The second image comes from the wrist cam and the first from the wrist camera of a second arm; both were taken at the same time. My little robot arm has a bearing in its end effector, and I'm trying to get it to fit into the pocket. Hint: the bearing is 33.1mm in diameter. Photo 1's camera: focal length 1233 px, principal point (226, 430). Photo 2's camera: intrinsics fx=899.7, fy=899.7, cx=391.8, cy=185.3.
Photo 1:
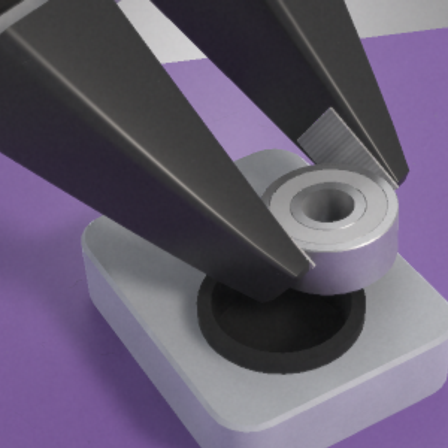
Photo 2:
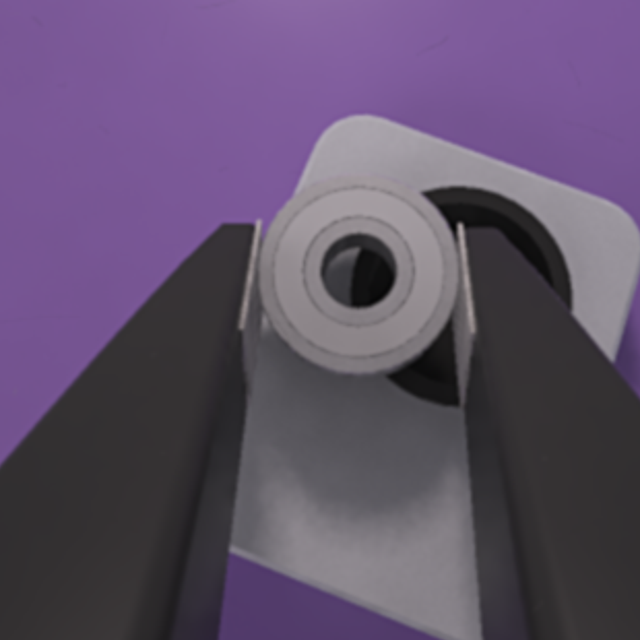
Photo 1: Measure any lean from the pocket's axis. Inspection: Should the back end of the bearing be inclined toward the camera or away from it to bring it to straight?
The back end should be inclined 3° toward the camera.
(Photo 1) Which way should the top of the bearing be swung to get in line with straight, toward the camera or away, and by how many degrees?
Toward the camera, 3°
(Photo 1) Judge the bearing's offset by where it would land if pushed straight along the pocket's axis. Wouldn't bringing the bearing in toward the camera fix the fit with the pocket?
Yes
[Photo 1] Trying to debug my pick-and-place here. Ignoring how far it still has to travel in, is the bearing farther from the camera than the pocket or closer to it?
Farther
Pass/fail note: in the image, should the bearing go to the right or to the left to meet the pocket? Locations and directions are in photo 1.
To the left
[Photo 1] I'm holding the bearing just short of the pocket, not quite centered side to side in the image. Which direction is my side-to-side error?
Rightward.
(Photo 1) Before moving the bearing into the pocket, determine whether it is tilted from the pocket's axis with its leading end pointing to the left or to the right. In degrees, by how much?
right, 3 degrees
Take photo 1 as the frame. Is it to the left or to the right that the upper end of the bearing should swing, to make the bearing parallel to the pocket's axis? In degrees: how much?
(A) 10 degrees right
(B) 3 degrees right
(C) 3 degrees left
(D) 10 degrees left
B
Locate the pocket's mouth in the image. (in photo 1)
(281, 300)
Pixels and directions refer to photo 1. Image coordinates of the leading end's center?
(329, 248)
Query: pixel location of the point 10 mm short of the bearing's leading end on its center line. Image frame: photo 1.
(328, 216)
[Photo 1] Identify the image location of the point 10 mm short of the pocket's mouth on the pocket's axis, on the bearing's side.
(281, 270)
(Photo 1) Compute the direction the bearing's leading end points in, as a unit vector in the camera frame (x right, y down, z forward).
[0.08, 0.66, 0.75]
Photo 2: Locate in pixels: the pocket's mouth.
(462, 291)
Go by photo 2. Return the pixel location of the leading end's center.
(359, 283)
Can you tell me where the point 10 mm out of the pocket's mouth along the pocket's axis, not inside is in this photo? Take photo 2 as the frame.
(468, 278)
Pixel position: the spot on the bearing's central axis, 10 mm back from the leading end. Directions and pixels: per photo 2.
(358, 273)
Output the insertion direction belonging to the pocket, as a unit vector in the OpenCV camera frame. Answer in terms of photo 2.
[-0.04, 0.33, 0.94]
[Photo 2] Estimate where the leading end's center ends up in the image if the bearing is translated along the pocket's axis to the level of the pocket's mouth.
(359, 286)
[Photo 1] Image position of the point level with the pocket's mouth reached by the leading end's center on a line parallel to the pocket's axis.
(328, 257)
